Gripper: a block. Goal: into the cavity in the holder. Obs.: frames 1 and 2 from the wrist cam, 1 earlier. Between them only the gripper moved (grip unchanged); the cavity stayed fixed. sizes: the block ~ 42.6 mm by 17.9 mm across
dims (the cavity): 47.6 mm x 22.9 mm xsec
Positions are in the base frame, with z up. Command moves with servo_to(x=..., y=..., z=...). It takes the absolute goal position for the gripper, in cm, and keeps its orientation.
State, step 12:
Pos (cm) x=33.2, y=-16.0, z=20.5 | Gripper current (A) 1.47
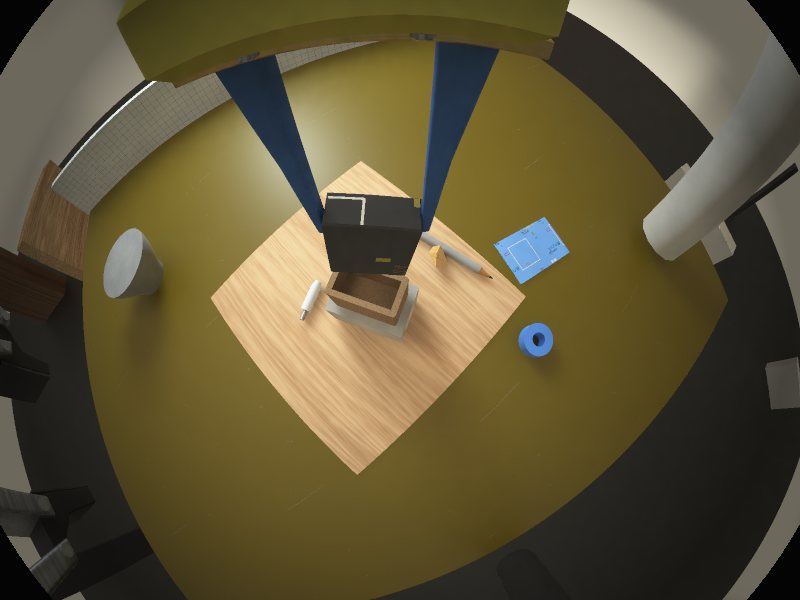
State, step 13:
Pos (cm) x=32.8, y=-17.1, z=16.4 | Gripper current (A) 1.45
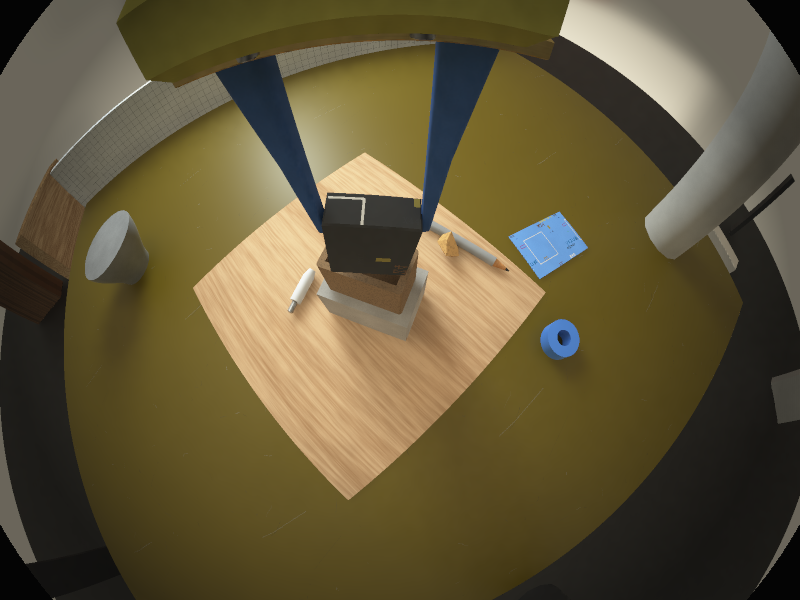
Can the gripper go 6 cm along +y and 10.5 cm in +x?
servo_to(x=43.3, y=-11.1, z=16.4)
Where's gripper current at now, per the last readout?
1.45 A
